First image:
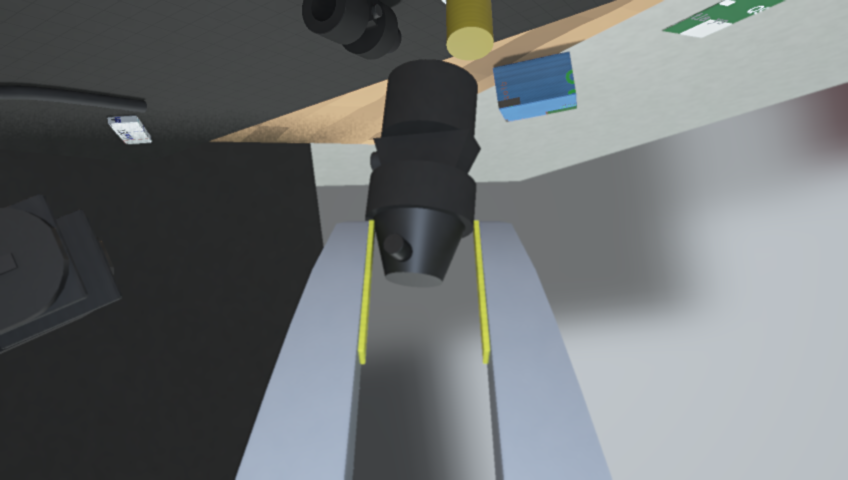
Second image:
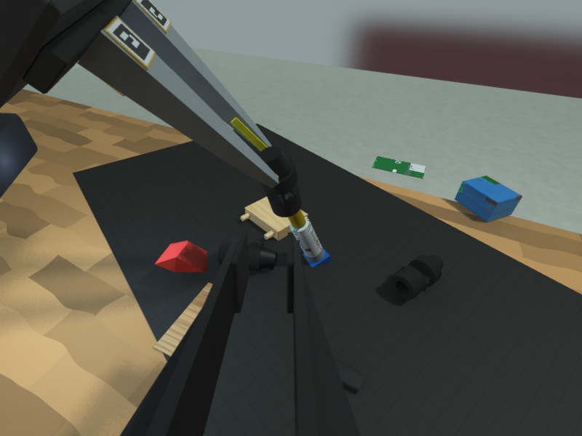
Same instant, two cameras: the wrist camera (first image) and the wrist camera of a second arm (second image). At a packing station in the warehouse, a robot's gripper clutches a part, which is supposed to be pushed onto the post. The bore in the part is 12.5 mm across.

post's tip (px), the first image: [470, 44]
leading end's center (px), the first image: [432, 85]
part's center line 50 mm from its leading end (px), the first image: [413, 279]
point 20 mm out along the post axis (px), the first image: [472, 106]
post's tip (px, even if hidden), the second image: [291, 207]
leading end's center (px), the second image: [286, 205]
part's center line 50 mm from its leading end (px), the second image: [270, 153]
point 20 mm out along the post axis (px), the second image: [282, 190]
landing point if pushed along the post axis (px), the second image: [292, 216]
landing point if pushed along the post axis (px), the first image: [432, 44]
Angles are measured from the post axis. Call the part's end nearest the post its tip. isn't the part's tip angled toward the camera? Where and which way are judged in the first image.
yes
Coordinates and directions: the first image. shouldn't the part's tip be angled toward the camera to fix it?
no
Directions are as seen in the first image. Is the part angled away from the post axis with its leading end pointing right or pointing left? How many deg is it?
right, 6°
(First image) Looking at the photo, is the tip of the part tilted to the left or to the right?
To the right.
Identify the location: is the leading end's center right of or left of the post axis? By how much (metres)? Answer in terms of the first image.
left, 0.0097 m
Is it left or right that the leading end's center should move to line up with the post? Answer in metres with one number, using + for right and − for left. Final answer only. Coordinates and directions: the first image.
+0.0097
